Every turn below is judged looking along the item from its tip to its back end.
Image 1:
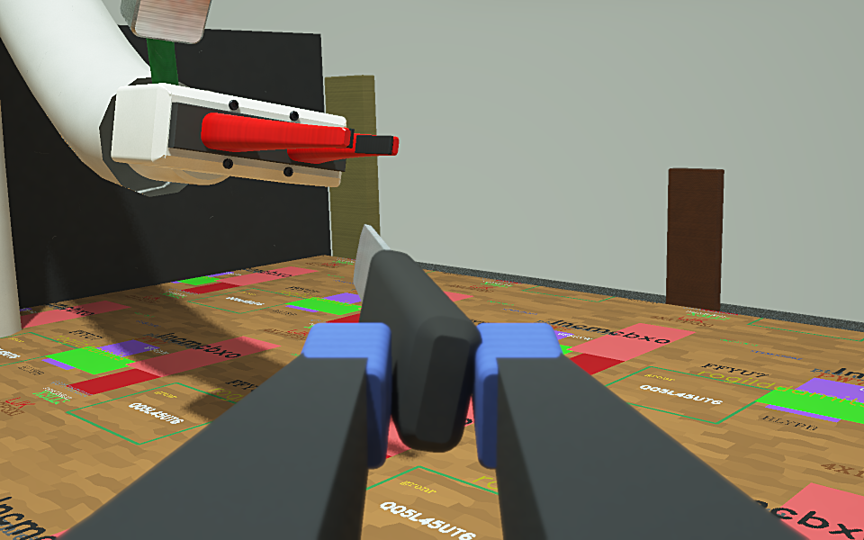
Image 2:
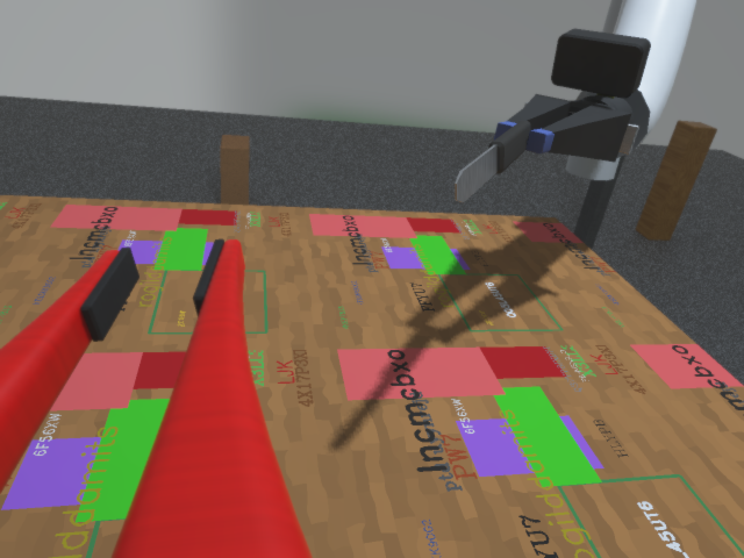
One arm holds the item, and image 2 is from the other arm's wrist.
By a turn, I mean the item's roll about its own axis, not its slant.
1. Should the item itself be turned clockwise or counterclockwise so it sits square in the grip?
Clockwise

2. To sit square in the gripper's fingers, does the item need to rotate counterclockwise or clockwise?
Clockwise
